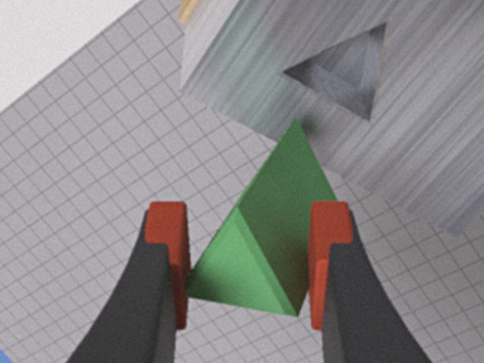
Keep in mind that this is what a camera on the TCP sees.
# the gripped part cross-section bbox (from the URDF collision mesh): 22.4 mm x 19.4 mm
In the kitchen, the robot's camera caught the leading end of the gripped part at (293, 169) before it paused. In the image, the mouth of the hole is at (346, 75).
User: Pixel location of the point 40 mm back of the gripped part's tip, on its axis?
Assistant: (244, 258)
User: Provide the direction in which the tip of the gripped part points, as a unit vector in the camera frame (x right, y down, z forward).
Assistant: [0.27, -0.43, 0.86]
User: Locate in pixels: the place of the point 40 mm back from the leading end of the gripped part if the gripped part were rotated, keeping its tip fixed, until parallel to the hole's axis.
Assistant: (310, 298)
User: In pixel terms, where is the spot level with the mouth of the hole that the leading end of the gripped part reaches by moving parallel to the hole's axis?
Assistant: (290, 147)
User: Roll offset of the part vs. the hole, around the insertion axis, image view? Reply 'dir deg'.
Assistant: ccw 32
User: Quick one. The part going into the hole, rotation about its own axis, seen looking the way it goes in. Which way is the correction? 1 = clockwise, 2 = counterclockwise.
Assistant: 1
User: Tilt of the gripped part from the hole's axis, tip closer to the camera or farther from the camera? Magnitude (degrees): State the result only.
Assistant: farther, 15°
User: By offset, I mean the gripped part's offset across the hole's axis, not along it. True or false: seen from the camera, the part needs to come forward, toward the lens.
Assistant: True
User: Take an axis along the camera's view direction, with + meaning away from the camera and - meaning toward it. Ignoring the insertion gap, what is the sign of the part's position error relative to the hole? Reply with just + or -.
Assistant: +
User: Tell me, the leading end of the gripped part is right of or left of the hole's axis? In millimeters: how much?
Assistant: left, 15.2 mm
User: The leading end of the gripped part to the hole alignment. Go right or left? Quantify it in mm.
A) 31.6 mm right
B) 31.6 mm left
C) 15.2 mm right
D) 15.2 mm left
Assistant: C
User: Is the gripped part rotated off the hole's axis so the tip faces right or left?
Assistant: right
